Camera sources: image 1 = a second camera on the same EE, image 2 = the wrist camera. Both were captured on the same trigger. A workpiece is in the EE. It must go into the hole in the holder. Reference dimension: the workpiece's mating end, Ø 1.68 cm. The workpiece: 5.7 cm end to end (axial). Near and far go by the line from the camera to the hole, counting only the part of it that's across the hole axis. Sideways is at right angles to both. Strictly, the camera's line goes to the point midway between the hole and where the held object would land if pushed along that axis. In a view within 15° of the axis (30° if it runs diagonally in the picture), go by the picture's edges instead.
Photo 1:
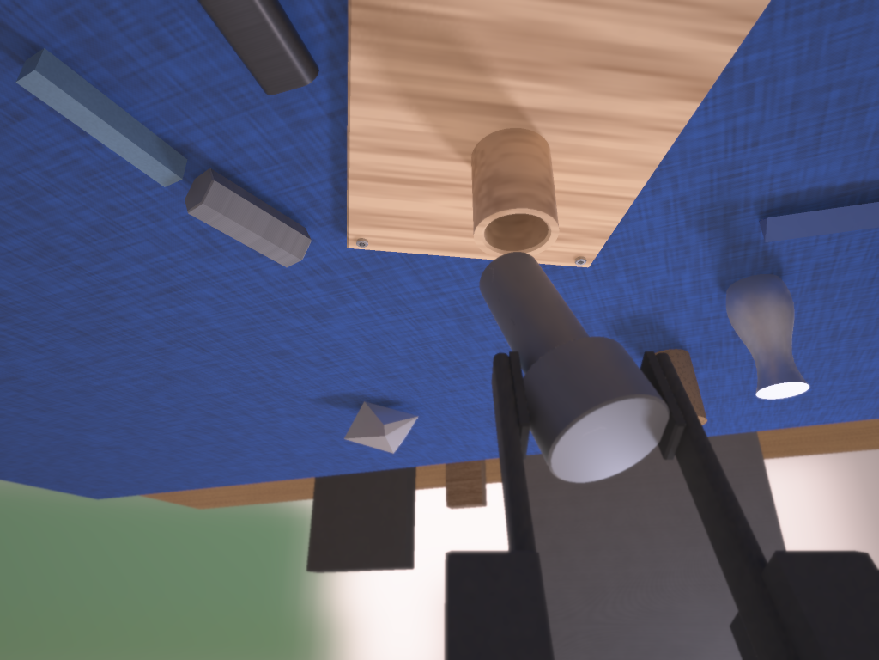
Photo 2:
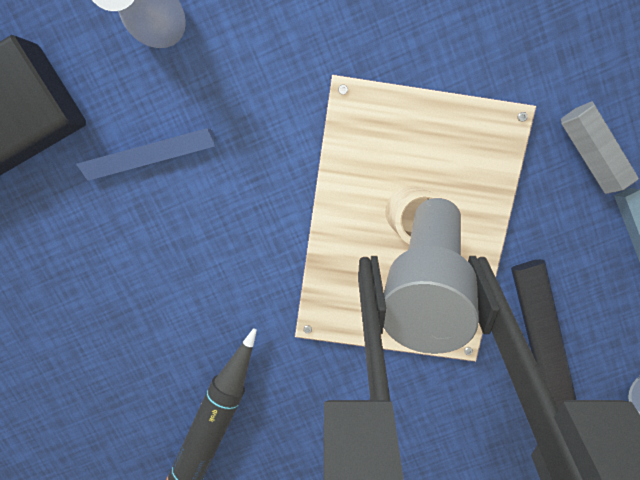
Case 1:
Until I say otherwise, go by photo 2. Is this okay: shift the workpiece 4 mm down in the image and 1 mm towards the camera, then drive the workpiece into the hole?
No. Tilt the workpiece's tail end 26.6° up in the image and 2.9° away from the camera, pivoting on its tip. Then make that move, and push it straight in.
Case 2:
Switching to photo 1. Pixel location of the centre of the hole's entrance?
[516, 235]
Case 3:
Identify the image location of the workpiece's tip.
[507, 276]
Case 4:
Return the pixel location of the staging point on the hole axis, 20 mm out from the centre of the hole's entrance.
[520, 300]
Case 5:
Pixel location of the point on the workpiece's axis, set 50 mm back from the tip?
[594, 416]
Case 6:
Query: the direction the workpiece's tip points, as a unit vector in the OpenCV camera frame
[-0.27, -0.64, 0.72]
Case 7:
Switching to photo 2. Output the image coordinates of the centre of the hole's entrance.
[423, 219]
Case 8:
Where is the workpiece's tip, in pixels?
[437, 216]
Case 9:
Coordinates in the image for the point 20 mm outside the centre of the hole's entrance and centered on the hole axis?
[437, 228]
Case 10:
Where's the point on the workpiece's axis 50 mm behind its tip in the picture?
[429, 303]
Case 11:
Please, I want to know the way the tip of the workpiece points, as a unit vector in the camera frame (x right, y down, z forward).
[0.27, -0.53, 0.80]
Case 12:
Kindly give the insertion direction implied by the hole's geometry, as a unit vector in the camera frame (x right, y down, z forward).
[0.00, -0.20, 0.98]
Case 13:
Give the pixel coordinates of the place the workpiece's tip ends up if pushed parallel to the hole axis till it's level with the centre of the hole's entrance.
[430, 212]
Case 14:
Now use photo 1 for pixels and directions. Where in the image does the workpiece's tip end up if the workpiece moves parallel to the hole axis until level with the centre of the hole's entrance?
[505, 241]
